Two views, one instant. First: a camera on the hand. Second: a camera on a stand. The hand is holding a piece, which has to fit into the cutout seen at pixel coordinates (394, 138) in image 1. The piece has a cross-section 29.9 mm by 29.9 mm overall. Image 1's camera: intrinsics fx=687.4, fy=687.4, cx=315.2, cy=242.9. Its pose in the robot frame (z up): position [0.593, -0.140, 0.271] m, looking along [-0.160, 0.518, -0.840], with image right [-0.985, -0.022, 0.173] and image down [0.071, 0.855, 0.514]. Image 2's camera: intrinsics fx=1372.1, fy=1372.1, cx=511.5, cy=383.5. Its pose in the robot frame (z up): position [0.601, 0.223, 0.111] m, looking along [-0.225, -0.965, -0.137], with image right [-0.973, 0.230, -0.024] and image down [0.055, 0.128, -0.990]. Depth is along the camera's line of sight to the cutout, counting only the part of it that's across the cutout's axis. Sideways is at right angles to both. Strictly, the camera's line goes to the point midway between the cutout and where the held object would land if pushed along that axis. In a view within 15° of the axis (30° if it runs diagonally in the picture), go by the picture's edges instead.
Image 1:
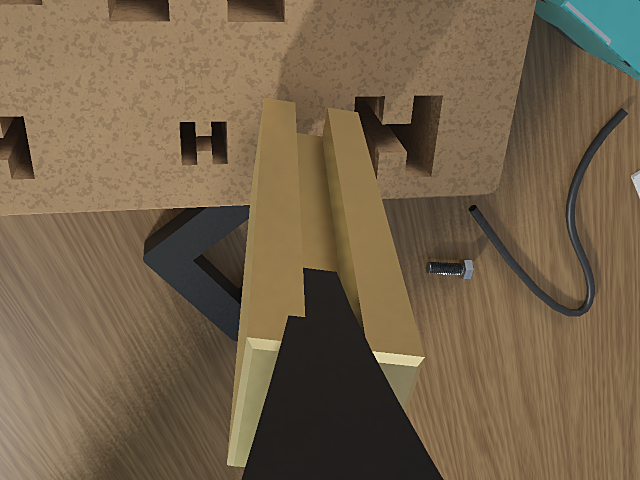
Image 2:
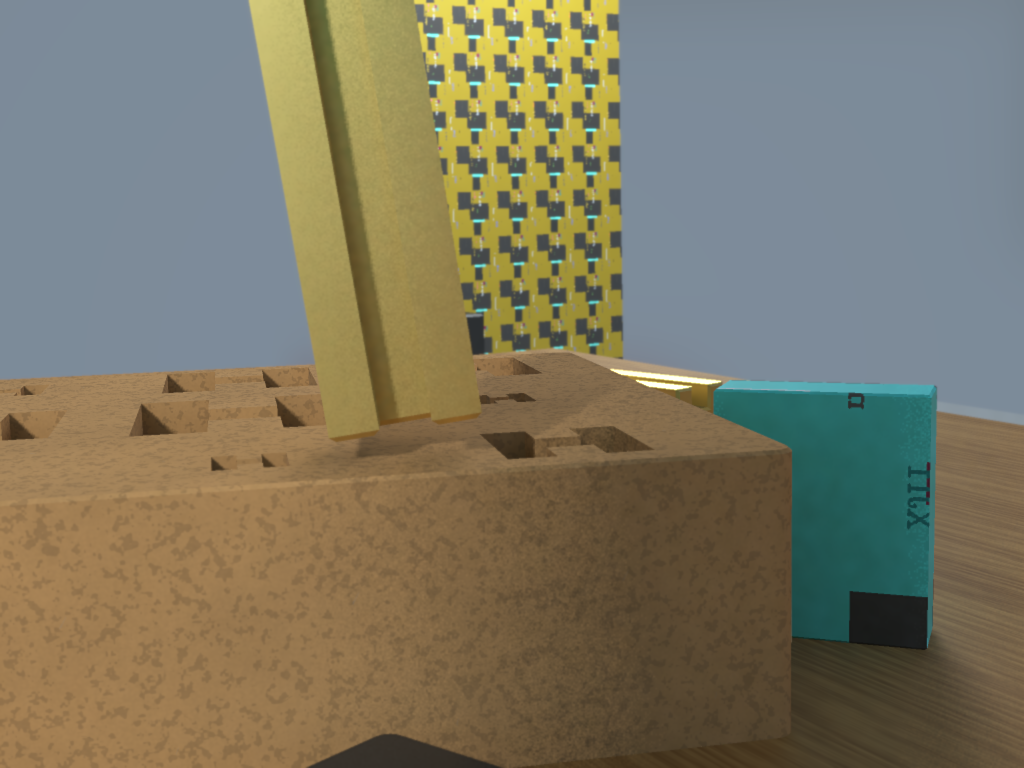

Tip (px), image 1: (303, 147)
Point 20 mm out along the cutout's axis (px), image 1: (411, 162)
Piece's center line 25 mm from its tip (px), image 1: (305, 180)
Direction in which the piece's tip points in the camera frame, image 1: [-0.04, -0.51, 0.86]
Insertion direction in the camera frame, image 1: [-0.17, -0.51, 0.84]
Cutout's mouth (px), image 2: (563, 441)
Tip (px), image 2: (406, 418)
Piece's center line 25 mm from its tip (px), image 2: (385, 297)
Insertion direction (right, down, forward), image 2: [0.02, 0.99, 0.14]
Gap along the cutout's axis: 6.8 mm
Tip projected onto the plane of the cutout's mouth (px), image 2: (407, 450)
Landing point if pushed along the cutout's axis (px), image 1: (300, 139)

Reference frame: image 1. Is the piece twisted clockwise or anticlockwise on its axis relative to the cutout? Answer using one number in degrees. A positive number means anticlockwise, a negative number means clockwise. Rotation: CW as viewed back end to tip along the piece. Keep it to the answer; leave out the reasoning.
-7

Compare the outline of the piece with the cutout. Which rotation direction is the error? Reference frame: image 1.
Clockwise

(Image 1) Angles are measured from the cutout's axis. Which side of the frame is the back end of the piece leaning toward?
Left

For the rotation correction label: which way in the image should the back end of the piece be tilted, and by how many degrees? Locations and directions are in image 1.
Right, 6°

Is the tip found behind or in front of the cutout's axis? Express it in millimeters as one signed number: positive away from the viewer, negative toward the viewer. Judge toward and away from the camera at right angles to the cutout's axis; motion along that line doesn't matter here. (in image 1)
-17.2

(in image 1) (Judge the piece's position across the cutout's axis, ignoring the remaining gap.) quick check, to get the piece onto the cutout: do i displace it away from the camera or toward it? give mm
away from the camera, 17.2 mm

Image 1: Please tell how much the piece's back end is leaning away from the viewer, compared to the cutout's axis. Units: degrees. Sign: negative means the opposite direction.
-4

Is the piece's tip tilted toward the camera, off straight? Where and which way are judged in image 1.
No.
